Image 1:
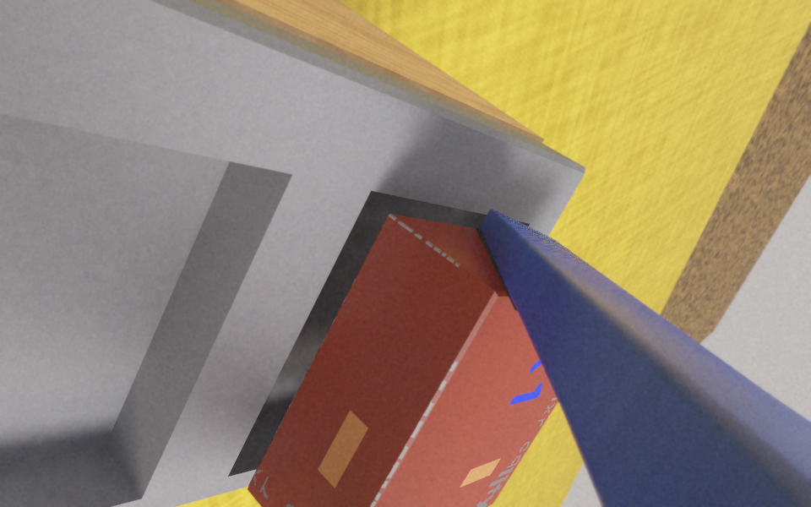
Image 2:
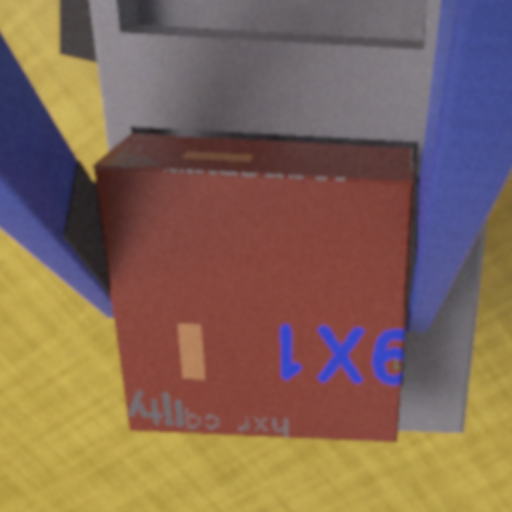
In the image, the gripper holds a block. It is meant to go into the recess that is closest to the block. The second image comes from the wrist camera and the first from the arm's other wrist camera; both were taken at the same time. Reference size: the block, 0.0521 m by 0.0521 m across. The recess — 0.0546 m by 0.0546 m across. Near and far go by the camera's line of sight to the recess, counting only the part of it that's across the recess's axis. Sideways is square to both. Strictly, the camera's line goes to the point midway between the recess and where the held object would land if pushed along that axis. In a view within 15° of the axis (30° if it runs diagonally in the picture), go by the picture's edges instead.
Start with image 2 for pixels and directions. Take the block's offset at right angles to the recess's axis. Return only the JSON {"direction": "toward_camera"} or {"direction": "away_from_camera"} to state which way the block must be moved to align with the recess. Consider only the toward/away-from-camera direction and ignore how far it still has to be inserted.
{"direction": "away_from_camera"}
